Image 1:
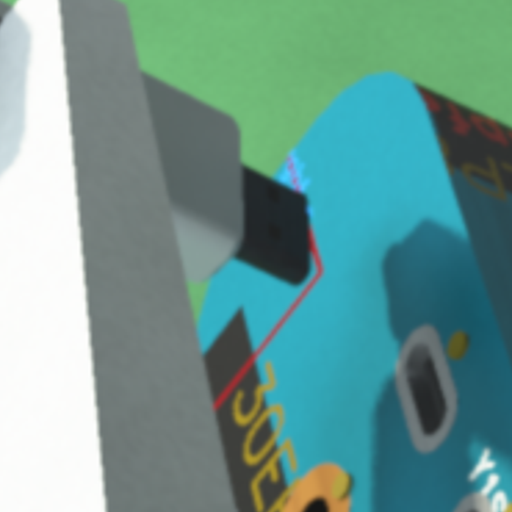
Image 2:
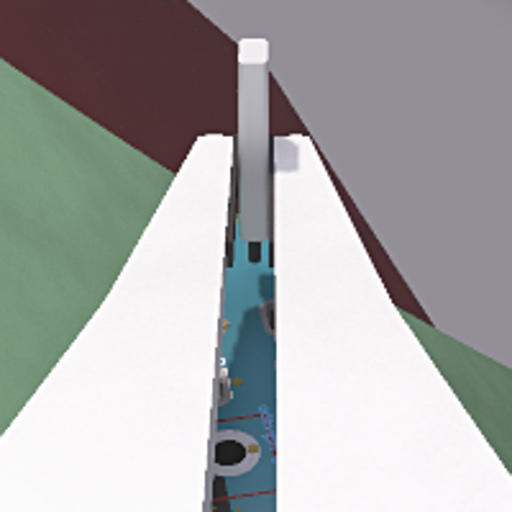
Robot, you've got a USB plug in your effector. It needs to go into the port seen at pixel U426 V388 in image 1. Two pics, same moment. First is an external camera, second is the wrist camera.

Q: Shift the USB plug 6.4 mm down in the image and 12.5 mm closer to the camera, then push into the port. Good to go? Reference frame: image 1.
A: No. Tilt the USB plug's rear end 3° down in the image, pivoting on its tip. Twist it 11° counterclockwise, as seen from its rear end. Then make that move, and guide it straight in.
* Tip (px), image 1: (302, 241)
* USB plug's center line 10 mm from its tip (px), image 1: (183, 184)
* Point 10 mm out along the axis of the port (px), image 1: (305, 341)
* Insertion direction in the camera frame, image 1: [0.74, 0.27, 0.62]
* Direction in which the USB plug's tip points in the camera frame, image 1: [0.72, 0.32, 0.61]
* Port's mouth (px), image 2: (274, 317)
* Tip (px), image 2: (254, 252)
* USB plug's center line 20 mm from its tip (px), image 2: (254, 171)
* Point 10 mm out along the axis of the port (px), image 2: (273, 279)
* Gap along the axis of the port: 6.5 mm
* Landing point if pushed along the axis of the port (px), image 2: (256, 276)
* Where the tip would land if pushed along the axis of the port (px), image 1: (377, 272)
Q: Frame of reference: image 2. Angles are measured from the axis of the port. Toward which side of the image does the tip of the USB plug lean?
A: Left
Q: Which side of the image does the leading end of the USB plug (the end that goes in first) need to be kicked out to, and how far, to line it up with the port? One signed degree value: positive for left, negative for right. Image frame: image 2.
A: -2°
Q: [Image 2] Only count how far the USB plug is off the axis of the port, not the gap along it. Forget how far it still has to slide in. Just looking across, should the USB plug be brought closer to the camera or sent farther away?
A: closer
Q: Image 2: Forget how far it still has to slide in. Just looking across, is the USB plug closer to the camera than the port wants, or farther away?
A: farther away
